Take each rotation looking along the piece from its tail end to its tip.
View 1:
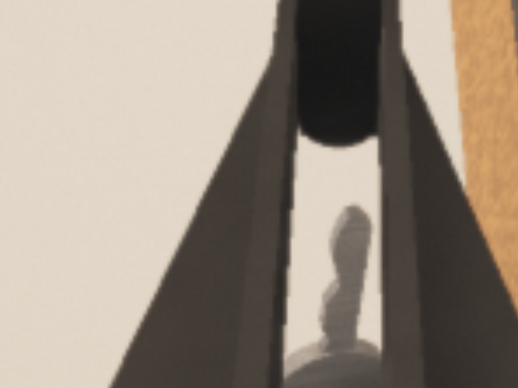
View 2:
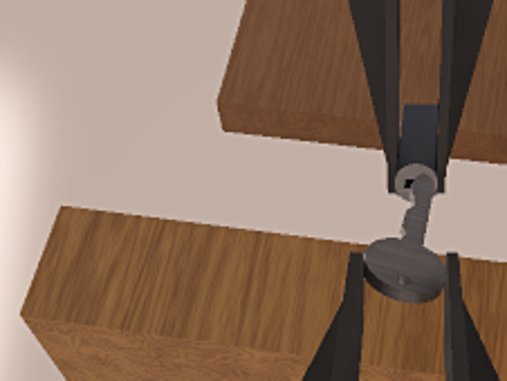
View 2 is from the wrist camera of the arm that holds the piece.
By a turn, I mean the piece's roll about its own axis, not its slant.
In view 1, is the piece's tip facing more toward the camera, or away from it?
toward
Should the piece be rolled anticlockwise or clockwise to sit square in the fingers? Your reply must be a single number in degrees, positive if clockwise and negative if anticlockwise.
-16
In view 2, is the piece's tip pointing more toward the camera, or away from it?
away
